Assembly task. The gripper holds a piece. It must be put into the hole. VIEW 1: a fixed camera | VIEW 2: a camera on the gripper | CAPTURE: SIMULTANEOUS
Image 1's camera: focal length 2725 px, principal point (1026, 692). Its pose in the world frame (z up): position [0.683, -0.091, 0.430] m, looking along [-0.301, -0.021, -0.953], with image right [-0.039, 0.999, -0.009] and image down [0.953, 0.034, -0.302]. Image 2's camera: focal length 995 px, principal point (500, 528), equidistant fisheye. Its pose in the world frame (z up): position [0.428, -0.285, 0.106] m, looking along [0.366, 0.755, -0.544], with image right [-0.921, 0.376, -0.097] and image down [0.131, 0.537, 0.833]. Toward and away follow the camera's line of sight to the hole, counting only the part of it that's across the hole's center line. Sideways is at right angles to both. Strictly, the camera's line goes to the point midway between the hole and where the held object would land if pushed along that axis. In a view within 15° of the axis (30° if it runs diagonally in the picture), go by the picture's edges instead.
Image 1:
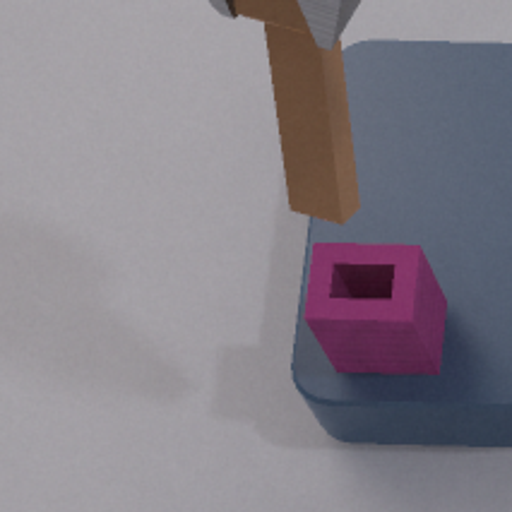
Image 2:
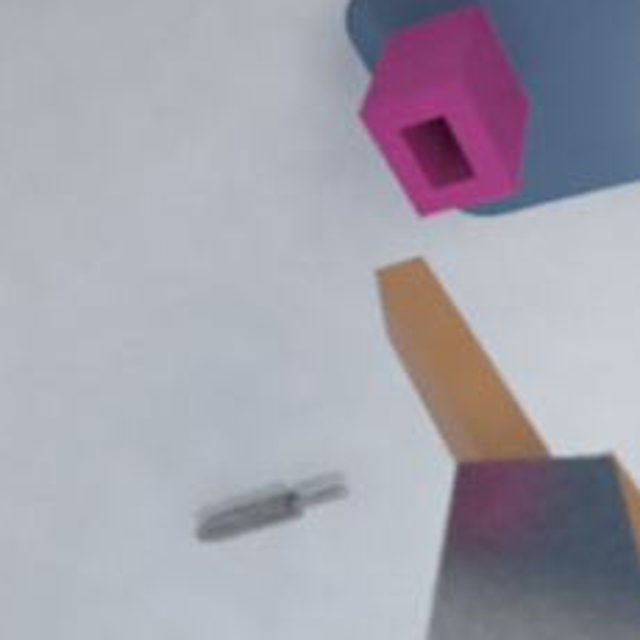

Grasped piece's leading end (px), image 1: (325, 210)
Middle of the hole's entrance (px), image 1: (362, 281)
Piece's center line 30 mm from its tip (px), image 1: (304, 49)
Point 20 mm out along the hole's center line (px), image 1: (333, 228)
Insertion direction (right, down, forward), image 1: [0.01, 0.30, 0.95]
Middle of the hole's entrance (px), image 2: (438, 153)
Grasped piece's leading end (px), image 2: (403, 296)
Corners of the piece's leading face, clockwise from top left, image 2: (373, 268), (421, 253), (432, 322), (386, 336)
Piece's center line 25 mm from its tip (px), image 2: (485, 434)
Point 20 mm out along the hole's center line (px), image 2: (414, 249)
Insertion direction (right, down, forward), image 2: [0.10, -0.83, 0.54]
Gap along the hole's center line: 2.74 cm
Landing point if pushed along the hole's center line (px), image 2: (437, 157)
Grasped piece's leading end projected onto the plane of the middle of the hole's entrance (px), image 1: (365, 283)
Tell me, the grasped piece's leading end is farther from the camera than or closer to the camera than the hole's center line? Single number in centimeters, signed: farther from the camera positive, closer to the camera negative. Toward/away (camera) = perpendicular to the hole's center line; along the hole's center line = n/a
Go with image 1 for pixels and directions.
-0.06
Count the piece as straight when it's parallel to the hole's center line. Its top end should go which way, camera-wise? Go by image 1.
Toward the camera.
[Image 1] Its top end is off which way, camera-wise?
Away from the camera.
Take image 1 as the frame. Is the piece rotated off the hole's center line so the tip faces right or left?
Left
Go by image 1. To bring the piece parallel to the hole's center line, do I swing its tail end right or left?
Left
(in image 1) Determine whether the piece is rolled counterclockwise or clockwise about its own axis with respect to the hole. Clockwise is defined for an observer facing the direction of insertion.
Clockwise
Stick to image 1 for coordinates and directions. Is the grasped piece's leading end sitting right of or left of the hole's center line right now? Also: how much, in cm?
Right, 0.03 cm
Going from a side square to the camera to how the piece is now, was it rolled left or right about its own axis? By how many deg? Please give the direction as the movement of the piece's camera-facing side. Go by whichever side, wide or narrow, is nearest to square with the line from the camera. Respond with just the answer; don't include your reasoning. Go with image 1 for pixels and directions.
Left, 34.8 deg
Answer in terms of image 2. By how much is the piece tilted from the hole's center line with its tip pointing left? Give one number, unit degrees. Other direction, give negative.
25.2
